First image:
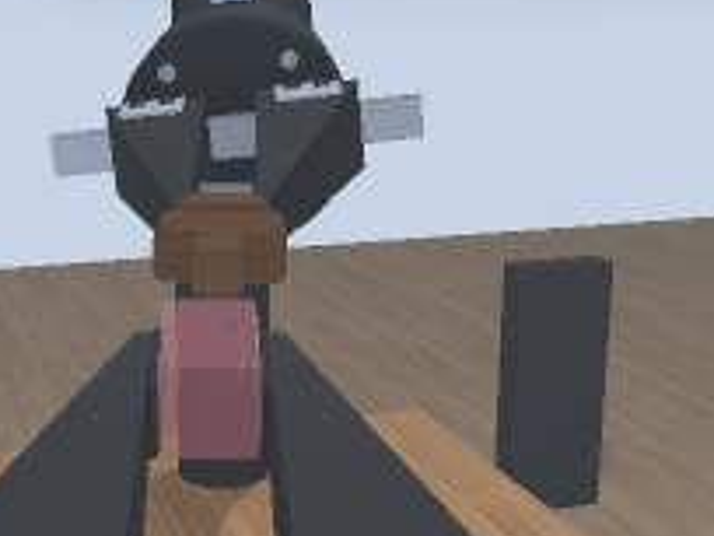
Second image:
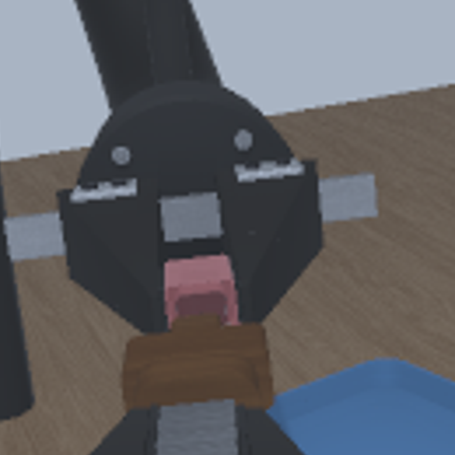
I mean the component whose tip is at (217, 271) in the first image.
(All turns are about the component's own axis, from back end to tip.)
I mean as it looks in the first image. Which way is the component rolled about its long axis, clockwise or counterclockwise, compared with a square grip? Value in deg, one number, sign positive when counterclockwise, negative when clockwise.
-7
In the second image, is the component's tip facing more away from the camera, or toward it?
Away
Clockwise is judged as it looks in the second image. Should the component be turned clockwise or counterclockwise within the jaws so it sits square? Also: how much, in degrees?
Clockwise, 7°
